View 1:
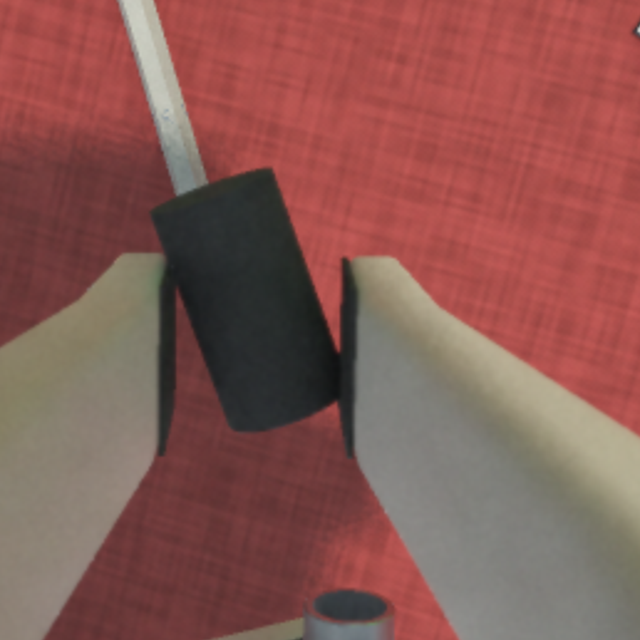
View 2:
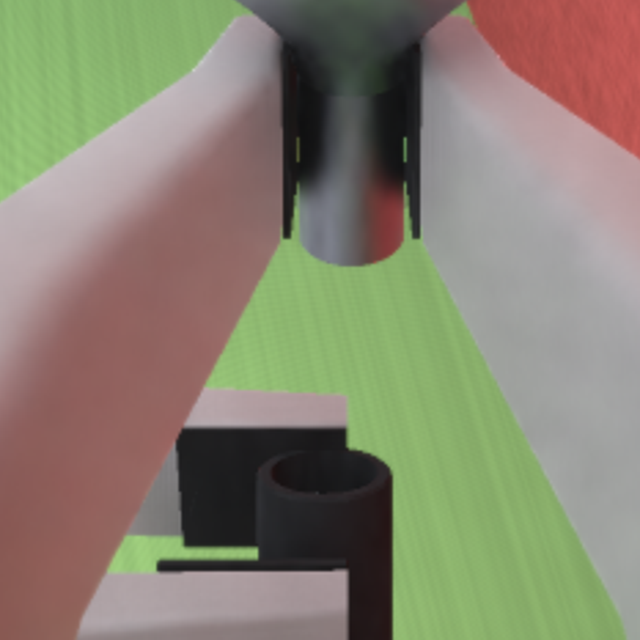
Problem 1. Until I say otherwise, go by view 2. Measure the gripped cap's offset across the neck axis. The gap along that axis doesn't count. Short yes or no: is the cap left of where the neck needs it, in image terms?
Yes
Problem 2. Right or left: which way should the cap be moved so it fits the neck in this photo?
right
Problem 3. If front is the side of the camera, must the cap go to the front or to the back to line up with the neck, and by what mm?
To the back, 7.1 mm.
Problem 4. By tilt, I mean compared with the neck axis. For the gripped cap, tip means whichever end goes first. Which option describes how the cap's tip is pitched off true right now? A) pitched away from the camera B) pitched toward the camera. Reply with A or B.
A
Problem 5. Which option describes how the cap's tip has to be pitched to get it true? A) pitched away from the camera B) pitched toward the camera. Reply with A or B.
B
